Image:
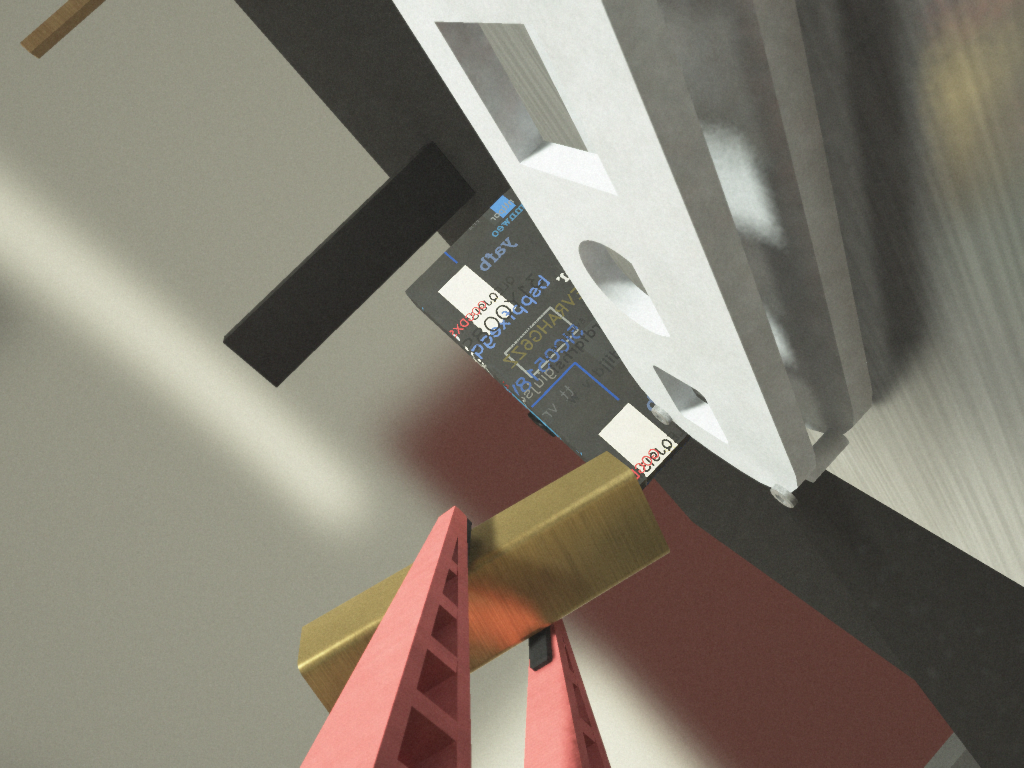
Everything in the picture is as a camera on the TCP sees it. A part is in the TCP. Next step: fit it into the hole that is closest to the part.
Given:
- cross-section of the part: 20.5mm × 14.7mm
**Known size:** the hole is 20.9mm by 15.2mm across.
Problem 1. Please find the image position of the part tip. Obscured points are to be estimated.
(637, 500)

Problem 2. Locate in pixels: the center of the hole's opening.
(690, 404)

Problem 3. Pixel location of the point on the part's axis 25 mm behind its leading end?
(531, 563)

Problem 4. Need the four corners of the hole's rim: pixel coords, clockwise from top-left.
(650, 362), (702, 393), (730, 446), (680, 414)

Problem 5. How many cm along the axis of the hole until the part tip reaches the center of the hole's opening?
2.3 cm

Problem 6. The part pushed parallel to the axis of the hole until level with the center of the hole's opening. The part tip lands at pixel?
(714, 418)

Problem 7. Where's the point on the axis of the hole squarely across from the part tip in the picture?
(616, 483)

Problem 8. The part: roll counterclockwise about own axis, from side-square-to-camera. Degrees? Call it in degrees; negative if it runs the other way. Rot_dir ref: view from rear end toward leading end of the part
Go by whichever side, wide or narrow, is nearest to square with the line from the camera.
-31

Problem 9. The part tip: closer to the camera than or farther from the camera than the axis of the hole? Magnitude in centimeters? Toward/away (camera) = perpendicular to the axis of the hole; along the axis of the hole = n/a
0.4 cm closer

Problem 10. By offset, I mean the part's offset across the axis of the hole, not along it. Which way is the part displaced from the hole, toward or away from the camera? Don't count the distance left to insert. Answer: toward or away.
toward

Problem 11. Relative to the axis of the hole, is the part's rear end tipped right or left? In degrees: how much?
16° left

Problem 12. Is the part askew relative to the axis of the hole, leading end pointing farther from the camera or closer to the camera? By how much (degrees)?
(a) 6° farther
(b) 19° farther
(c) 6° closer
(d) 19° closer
a

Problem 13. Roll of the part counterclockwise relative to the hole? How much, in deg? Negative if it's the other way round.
24

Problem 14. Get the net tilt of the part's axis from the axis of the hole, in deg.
17
